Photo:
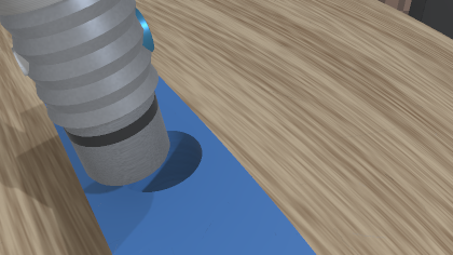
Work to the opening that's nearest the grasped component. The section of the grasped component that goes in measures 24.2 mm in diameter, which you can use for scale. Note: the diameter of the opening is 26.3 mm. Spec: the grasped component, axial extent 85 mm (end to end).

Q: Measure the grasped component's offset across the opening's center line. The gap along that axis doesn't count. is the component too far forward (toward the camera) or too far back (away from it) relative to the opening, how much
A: too far forward, 4 mm
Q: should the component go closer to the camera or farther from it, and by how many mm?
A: farther from the camera, 4 mm
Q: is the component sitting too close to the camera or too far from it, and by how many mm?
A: too close to the camera, 4 mm
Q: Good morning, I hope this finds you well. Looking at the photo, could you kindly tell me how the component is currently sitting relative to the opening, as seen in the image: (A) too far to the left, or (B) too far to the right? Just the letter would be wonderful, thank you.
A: A
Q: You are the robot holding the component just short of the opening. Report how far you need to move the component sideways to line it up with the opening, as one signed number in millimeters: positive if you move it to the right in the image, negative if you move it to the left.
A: +8 mm
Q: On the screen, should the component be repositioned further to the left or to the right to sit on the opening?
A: It should be repositioned further to the right.
